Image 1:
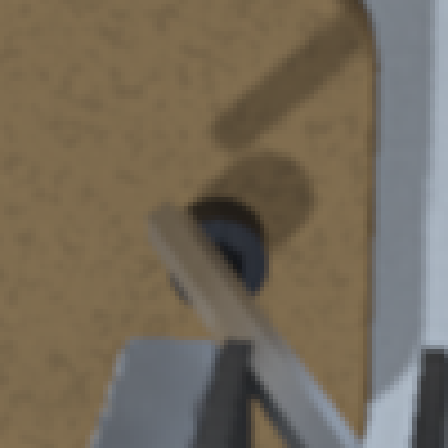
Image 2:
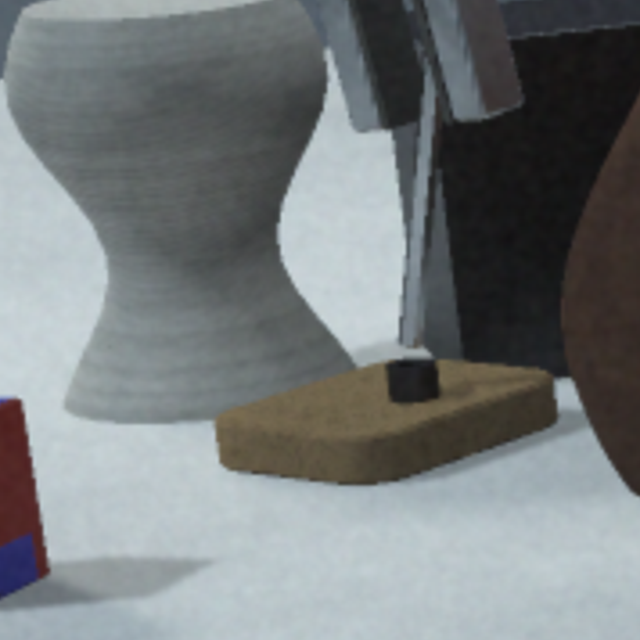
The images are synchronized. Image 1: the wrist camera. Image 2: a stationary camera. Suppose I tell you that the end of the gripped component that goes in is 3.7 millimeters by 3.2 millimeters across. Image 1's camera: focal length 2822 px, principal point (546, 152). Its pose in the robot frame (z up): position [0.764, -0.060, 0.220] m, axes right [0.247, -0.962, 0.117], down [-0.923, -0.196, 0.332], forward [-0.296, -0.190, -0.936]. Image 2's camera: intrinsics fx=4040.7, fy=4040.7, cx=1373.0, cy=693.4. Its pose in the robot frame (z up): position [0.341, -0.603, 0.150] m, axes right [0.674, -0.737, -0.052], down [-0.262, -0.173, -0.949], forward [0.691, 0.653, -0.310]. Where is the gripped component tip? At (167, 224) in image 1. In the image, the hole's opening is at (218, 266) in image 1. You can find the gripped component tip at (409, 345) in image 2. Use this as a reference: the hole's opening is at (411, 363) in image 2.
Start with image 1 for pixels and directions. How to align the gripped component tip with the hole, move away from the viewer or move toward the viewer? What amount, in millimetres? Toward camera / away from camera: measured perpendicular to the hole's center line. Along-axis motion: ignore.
Away, 4 mm

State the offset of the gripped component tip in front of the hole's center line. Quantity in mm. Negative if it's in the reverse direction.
4

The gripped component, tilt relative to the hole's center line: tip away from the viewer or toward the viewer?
Away

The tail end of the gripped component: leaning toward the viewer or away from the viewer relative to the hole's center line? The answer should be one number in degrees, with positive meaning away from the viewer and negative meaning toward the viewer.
-6

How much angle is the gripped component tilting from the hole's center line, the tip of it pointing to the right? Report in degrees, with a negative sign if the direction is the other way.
-11

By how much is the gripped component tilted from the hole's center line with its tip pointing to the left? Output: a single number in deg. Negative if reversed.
11

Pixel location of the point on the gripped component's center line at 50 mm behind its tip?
(316, 434)

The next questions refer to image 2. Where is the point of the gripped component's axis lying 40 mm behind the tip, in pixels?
(432, 92)

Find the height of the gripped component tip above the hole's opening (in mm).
1 mm

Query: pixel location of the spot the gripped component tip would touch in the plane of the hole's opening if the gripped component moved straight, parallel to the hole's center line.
(410, 355)

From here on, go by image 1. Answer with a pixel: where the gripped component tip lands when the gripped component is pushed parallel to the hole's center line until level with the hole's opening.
(167, 217)
